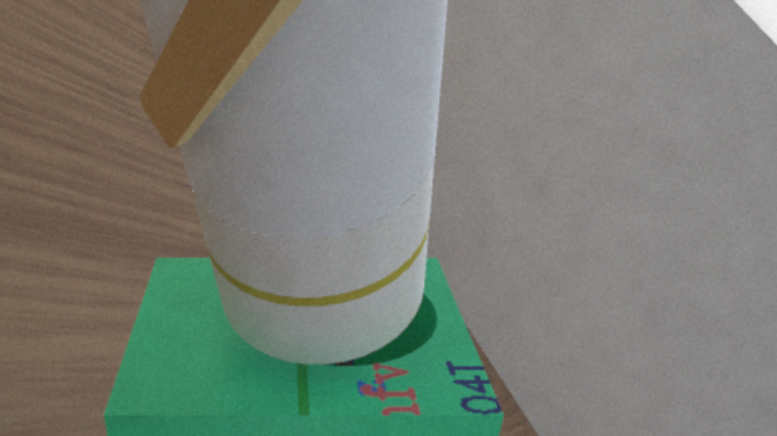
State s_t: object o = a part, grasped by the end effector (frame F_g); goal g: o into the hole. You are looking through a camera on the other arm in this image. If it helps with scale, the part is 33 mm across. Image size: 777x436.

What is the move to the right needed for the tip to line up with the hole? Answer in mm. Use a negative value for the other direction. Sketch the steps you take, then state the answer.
Tip at (321, 283), hole at (339, 310)
Gap along the axis ≈ 8.0 mm
Pushed straight in, it lands at (319, 324)
Its miss has a component of 18.9 px to the left
Scale that way ≈ 5.8 px/mm
Offset = 18.9 / 5.8 = 3.3 mm
Final answer: 3.3

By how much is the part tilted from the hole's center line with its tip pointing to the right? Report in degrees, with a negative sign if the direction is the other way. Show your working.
Tip at (321, 283)
30 mm back along its center line: (306, 129)
If it were straight, that would be at (327, 95)
The difference has a component of 17.9 px to the left
At about 7.42 px/mm, that's 17.9 / 7.42 = 2.4 mm
Its tail end leans asin(2.4 / 30) = 5° that way, so its tip points to the right
Final answer: 5

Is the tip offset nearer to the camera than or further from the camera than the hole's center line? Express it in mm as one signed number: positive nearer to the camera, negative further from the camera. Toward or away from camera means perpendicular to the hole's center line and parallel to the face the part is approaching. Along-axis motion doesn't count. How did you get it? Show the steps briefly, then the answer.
Tip at (321, 283), hole at (339, 310)
Gap along the axis ≈ 8.0 mm
Pushed straight in, it lands at (319, 324)
Its miss has a component of 15.4 px nearer to the camera
Scale that way ≈ 3.0 px/mm
Offset = 15.4 / 3.0 = 5.1 mm
Final answer: 5.1

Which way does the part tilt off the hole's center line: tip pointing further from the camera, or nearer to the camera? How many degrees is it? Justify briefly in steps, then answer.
If it were straight, the part would be seen about 61° from end-on
It's seen about 42° from end-on
Its tail end leans 61 - 42 = 19° nearer to the camera, so its tip points further from the camera
Final answer: further, 19°
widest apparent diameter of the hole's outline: 194 px
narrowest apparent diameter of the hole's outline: 100 px
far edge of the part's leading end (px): (322, 214)
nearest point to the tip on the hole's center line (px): (341, 269)
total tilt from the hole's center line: 20°
